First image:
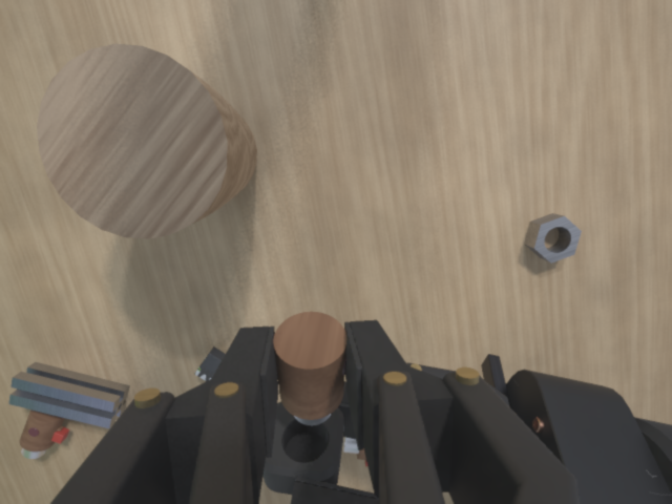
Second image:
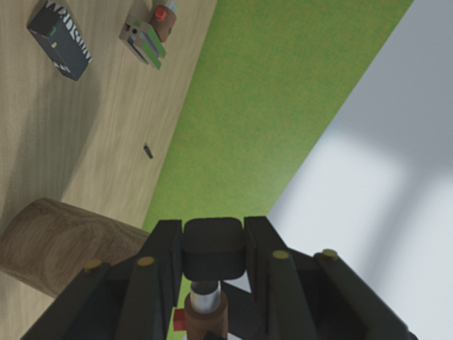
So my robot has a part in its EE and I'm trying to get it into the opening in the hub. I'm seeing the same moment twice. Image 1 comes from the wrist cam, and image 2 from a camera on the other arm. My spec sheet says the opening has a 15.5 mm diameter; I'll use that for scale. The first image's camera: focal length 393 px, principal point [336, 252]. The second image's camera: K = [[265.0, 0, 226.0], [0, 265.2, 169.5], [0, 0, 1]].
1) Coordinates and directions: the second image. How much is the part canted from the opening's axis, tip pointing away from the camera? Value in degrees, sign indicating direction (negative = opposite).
1
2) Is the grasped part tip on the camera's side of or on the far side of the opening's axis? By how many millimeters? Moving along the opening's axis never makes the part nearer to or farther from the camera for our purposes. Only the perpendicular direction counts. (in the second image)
Camera's side, 1.4 mm
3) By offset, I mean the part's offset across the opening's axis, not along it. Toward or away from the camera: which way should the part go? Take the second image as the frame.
Away from the camera
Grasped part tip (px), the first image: [312, 406]
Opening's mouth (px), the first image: [305, 438]
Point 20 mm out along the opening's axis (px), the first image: [303, 405]
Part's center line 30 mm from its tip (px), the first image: [310, 350]
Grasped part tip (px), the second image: [204, 284]
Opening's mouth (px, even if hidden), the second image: [217, 264]
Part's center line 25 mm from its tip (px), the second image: [206, 324]
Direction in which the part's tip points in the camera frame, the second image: [-0.01, -0.94, -0.34]
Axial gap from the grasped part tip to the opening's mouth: 9.8 mm
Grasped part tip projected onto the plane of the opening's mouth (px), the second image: [204, 267]
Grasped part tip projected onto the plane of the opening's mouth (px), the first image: [313, 422]
